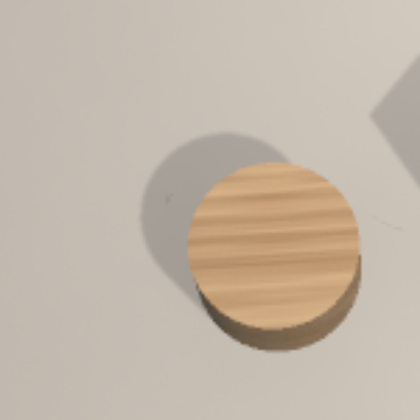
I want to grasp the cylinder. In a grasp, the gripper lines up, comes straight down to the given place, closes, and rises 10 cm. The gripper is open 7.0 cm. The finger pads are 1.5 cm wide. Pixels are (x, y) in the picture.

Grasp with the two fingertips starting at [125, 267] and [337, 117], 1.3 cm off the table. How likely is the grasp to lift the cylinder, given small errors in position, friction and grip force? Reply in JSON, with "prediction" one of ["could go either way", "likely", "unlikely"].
{"prediction": "could go either way"}
